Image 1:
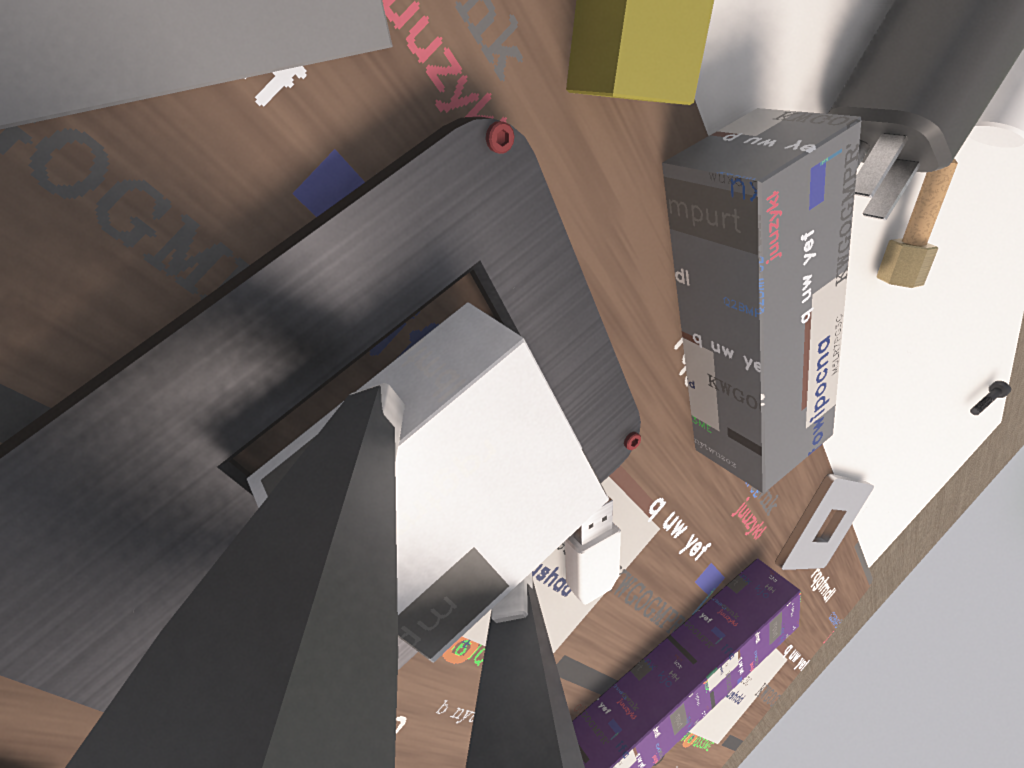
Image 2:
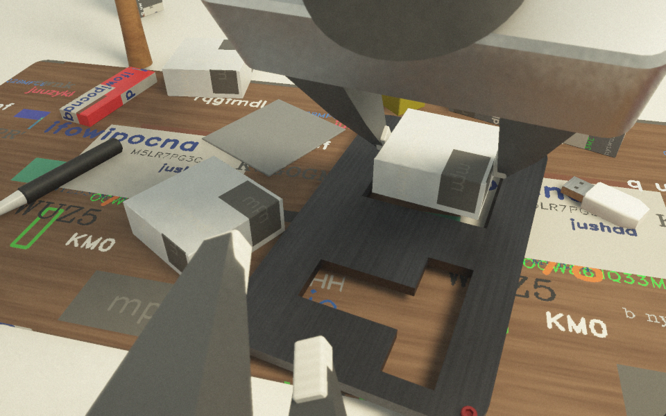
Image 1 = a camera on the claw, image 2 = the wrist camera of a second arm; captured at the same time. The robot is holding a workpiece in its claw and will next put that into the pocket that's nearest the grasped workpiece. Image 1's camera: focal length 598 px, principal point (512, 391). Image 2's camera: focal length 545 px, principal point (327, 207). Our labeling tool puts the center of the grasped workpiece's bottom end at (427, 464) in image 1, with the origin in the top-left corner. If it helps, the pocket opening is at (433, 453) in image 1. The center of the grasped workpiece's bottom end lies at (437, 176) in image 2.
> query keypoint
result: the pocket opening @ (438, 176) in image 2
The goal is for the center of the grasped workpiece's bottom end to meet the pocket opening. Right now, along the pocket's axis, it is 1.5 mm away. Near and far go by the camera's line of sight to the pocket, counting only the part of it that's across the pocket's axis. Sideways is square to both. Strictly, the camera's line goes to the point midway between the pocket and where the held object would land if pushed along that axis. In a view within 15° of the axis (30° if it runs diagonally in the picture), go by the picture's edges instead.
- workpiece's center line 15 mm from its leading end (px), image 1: (461, 503)
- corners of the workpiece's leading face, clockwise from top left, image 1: (246, 477), (466, 301), (556, 454), (395, 598)
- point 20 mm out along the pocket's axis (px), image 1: (479, 505)
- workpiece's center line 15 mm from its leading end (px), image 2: (441, 151)
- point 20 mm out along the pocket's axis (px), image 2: (443, 143)
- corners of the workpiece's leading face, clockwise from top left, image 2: (404, 140), (498, 161), (477, 220), (372, 192)
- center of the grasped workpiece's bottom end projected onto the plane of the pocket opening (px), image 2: (437, 179)
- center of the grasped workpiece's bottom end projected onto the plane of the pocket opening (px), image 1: (424, 460)
